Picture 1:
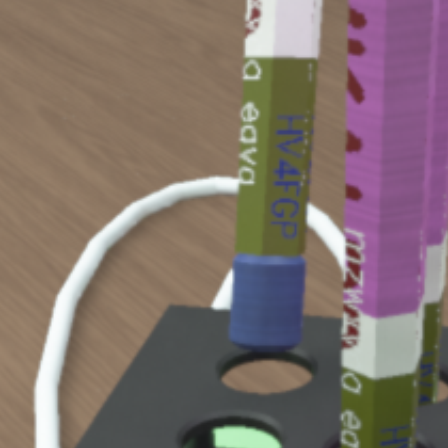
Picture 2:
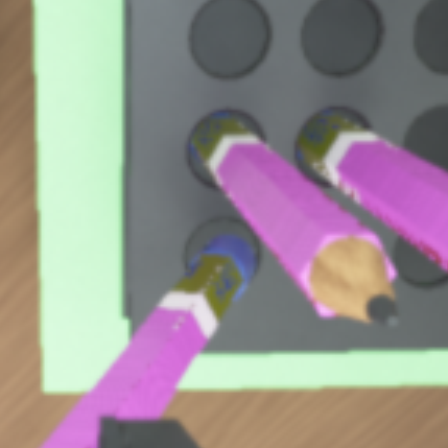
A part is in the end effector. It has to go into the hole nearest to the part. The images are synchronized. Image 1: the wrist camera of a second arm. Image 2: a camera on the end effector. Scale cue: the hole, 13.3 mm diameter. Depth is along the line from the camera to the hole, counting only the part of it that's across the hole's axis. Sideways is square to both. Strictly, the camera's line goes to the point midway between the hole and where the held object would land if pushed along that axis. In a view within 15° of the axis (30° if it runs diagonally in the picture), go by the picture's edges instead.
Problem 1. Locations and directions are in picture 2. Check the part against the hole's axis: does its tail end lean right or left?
Left
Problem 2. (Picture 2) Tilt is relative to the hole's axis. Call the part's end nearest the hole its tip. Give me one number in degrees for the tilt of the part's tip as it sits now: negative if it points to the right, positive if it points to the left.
-15.6°
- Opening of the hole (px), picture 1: x=266, y=367
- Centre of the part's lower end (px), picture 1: x=264, y=346
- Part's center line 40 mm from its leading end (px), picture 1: x=282, y=44
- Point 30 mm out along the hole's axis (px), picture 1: x=263, y=162
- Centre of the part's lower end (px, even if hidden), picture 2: x=228, y=260
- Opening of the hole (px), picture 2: x=222, y=255
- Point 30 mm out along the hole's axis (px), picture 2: x=249, y=300
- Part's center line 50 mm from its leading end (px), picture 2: x=168, y=344
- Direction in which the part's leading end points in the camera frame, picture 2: [0.32, -0.35, 0.88]
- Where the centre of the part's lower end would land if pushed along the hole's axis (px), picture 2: x=225, y=256
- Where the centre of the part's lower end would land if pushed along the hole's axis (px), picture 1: x=265, y=369
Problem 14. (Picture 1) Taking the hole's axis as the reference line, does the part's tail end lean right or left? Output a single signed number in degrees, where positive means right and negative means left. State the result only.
+4.3
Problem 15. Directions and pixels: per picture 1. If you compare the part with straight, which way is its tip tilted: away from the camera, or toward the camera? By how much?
Toward the camera, 17.9 degrees
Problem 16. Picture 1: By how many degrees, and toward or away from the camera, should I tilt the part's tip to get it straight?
17.9 degrees, away from the camera.
